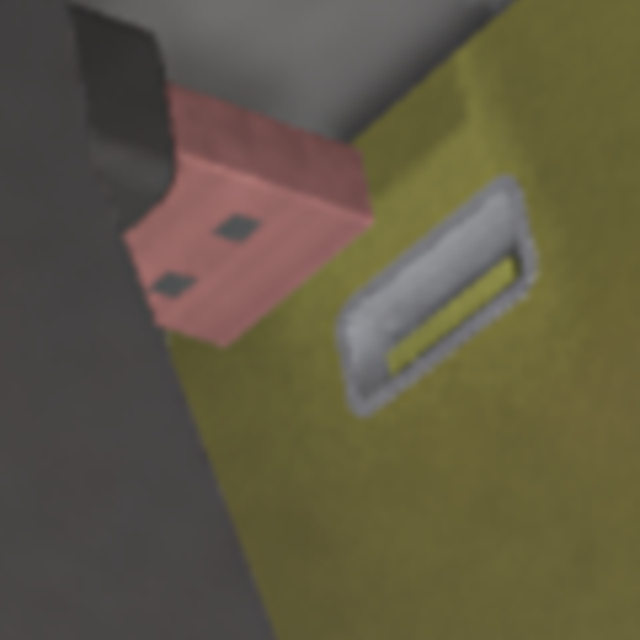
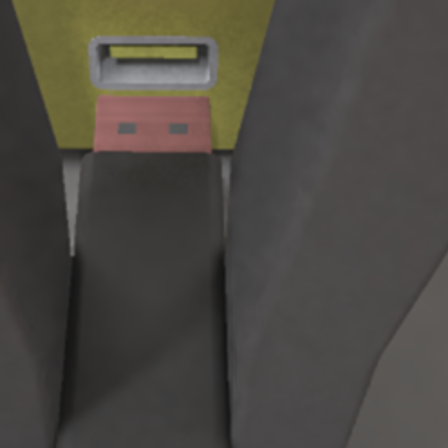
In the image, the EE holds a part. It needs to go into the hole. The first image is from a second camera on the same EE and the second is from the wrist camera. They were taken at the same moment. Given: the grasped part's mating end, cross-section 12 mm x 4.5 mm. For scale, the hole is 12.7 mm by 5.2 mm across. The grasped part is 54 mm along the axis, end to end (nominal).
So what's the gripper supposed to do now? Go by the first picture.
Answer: It's lined up and straight, so slide it straight in.
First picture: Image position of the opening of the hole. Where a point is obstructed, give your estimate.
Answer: (433, 297)
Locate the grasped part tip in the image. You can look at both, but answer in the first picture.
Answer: (294, 250)
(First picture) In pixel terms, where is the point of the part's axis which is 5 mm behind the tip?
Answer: (210, 222)
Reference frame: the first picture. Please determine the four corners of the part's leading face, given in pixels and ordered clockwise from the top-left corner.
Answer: (215, 274), (364, 147), (378, 224), (227, 349)
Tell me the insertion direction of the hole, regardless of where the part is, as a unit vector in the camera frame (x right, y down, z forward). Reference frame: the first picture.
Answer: [0.88, 0.31, 0.36]
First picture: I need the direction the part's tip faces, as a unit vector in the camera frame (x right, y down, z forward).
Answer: [0.88, 0.31, 0.36]
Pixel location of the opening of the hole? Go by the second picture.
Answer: (153, 63)
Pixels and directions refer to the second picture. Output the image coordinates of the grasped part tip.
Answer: (153, 111)
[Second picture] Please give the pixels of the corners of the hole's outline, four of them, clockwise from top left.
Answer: (95, 42), (210, 43), (209, 83), (98, 82)
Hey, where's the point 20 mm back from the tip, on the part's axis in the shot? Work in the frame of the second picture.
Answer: (150, 241)
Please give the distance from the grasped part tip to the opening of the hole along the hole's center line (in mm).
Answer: 8.3
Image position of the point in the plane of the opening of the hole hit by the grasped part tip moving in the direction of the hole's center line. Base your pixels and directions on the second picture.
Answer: (154, 65)
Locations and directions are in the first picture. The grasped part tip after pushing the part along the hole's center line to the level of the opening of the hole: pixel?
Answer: (430, 295)
